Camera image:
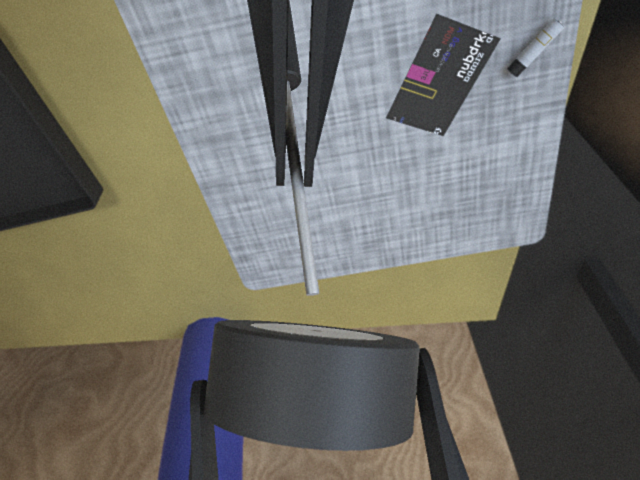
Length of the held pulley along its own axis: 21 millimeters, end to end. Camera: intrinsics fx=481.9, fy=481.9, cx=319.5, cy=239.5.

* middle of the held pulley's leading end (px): [317, 330]
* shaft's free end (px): [312, 294]
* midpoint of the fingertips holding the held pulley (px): [311, 364]
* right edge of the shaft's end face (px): [319, 293]
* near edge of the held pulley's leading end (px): [313, 339]
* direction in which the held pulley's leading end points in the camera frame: [0.10, -0.99, 0.12]
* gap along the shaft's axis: 9 mm
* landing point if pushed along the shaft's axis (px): [312, 295]
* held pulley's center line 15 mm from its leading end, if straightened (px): [325, 393]
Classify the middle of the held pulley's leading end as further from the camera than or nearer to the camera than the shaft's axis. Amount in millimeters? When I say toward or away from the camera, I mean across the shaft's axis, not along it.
1 mm further
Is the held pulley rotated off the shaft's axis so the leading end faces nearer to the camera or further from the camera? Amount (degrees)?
9.9° nearer
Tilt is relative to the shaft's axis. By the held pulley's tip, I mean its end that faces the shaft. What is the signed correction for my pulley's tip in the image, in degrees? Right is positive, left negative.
-13.7°
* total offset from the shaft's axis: 1 mm
